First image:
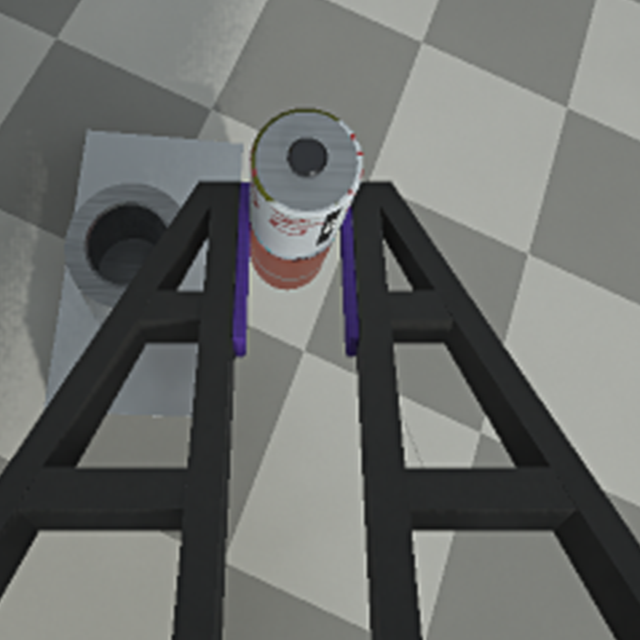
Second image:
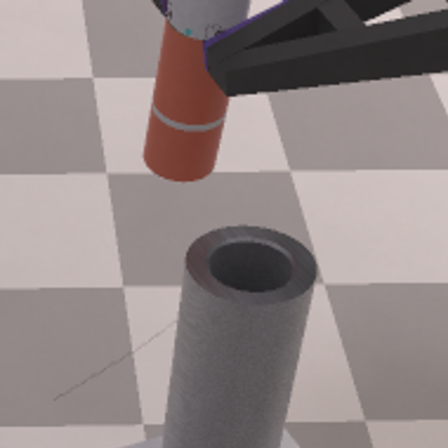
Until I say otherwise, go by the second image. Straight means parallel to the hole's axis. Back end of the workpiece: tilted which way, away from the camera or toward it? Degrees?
Toward the camera, 6°

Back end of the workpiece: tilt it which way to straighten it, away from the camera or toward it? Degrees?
Away from the camera, 6°

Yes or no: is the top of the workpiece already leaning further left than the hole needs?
no

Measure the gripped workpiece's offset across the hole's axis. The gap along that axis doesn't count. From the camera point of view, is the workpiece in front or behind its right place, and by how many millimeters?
Behind, 19.0 mm

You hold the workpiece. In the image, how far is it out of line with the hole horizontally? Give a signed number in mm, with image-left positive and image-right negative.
+11.9 mm
